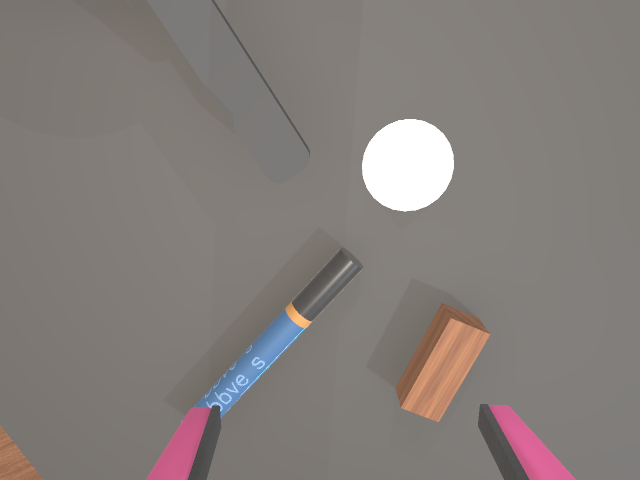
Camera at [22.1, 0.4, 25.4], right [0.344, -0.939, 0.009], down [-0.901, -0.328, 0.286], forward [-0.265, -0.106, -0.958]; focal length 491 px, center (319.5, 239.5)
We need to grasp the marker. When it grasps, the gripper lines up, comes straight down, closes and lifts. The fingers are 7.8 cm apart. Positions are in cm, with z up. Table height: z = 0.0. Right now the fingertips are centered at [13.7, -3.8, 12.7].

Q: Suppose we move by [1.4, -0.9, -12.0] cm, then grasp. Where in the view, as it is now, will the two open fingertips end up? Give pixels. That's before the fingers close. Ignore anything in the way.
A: [286, 256] and [433, 256]

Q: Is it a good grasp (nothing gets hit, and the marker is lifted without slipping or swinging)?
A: No.
